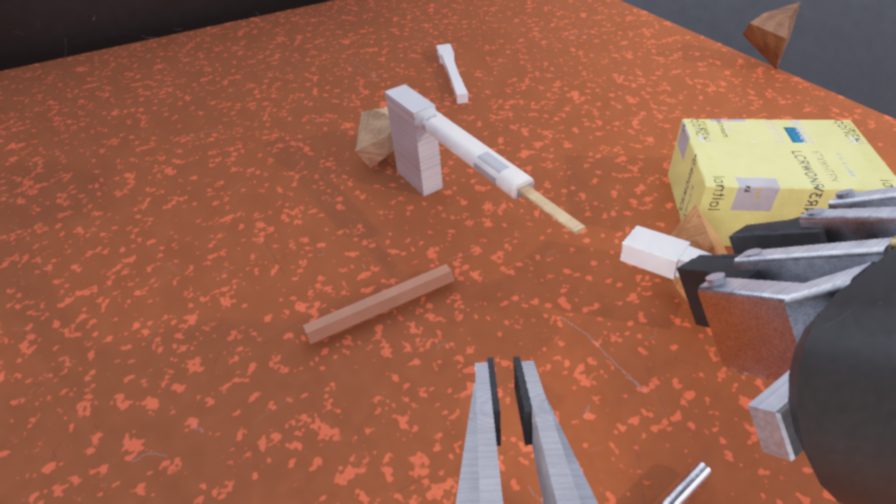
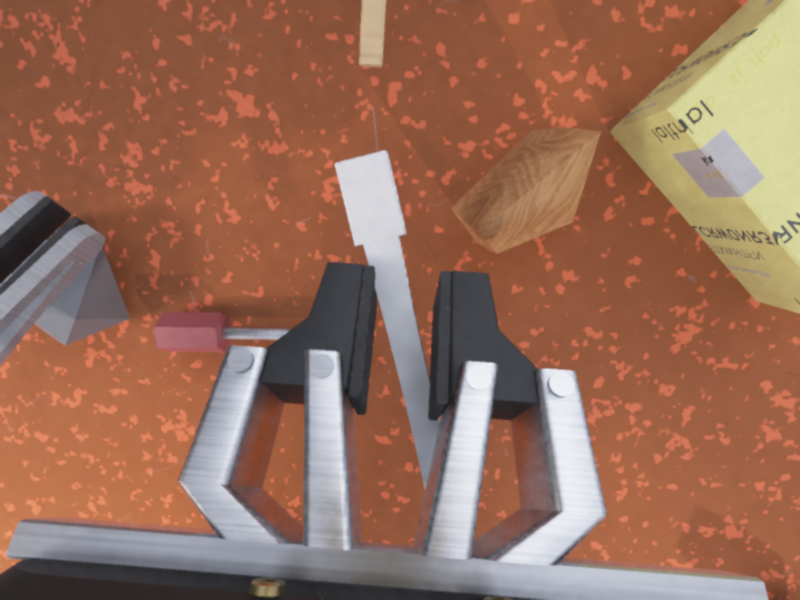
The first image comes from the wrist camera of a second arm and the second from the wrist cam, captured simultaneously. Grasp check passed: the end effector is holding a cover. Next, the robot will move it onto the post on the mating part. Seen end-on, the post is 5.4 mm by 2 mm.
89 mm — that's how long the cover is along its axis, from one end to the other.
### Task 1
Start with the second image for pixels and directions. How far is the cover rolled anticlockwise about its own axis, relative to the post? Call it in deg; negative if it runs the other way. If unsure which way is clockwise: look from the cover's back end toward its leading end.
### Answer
-1

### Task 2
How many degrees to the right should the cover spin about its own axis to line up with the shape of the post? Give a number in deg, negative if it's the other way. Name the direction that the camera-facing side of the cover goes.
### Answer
-1

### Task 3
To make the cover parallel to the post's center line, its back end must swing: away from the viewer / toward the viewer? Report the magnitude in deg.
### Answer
7° away

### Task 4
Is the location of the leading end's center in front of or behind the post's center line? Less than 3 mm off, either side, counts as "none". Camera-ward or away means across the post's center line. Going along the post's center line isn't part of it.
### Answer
In front

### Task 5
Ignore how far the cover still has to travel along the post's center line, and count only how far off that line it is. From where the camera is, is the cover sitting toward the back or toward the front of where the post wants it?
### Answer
front
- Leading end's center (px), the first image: [628, 242]
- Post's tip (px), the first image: [580, 230]
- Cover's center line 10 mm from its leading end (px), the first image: [657, 252]
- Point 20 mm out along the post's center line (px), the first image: [620, 259]
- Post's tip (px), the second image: [370, 65]
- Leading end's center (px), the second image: [362, 159]
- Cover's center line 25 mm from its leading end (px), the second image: [389, 270]
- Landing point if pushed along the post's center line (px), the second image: [367, 52]
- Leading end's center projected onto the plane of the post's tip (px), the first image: [583, 211]

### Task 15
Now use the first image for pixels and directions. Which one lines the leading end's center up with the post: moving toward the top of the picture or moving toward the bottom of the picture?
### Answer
Down
